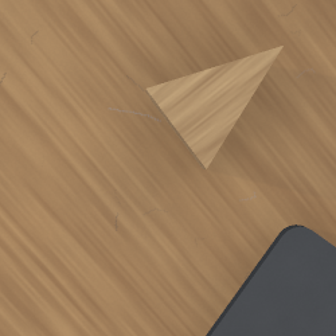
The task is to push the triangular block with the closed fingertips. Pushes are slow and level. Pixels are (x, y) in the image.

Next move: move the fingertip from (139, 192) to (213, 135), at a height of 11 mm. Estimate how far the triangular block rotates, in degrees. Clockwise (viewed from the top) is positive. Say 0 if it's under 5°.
-48
